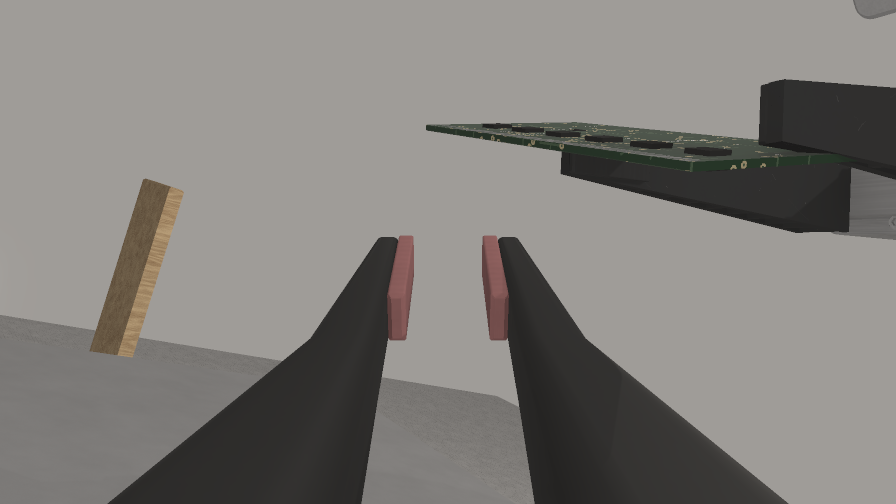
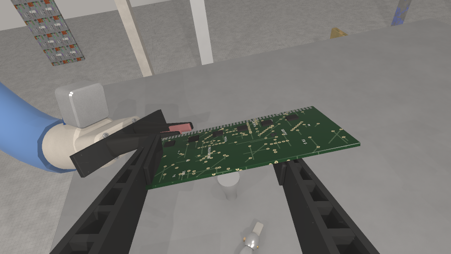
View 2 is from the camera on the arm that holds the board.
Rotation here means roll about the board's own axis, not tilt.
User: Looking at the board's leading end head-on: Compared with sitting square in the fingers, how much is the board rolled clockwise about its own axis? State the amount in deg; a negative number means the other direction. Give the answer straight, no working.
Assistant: +12

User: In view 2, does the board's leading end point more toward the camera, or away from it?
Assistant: away

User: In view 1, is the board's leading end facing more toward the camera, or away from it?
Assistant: toward

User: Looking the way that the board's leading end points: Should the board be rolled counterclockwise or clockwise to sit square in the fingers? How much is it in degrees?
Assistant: clockwise, 12°
